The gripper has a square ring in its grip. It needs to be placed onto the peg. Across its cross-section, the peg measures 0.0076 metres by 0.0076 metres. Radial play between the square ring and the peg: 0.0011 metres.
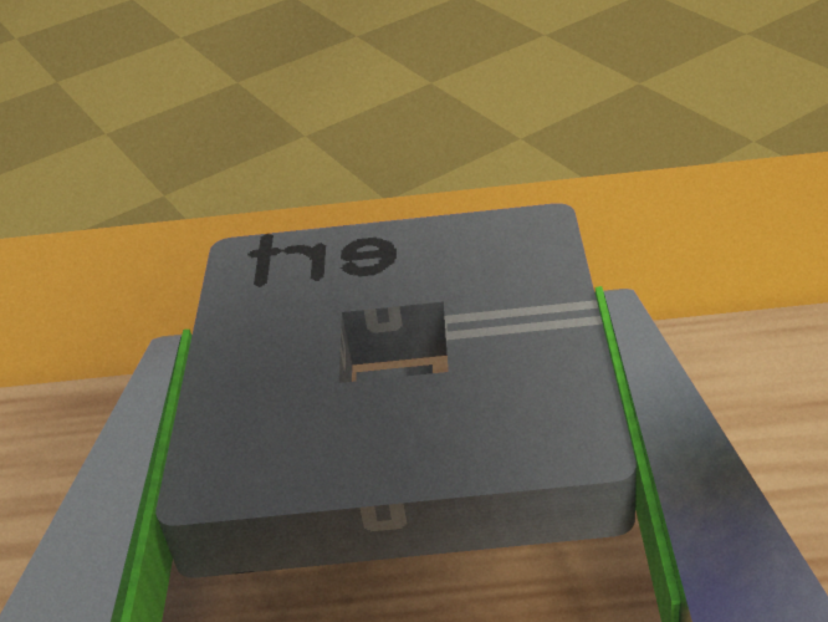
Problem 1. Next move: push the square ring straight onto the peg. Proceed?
Yes. It's lined up and straight, so slide it straight on.

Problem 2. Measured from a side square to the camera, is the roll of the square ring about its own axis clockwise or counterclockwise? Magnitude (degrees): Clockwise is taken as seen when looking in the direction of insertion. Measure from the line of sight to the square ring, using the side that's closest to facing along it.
6 deg clockwise

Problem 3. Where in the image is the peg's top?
(394, 395)

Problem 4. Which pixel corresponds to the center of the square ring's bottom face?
(401, 394)

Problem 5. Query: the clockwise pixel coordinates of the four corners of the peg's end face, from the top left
(356, 372), (432, 364), (435, 419), (354, 428)

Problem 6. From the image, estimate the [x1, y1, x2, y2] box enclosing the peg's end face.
[354, 364, 435, 428]

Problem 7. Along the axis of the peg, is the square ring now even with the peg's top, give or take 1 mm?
Yes

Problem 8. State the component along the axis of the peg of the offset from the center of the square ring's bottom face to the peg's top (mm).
0.2

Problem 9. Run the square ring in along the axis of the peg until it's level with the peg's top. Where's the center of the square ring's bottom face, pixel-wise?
(402, 396)

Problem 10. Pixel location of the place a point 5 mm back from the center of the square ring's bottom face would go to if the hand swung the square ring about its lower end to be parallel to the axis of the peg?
(395, 356)
